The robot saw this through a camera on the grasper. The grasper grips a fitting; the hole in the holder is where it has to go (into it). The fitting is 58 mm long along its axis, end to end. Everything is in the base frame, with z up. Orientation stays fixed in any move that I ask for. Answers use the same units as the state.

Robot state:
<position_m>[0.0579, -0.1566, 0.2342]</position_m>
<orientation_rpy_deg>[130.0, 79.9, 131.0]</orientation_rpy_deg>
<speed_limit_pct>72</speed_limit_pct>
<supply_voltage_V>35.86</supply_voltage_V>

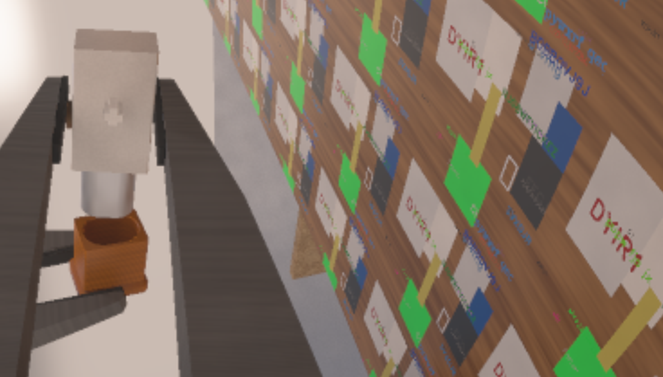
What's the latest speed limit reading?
72%

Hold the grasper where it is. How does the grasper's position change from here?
[0.0000, 0.0000, 0.0000]
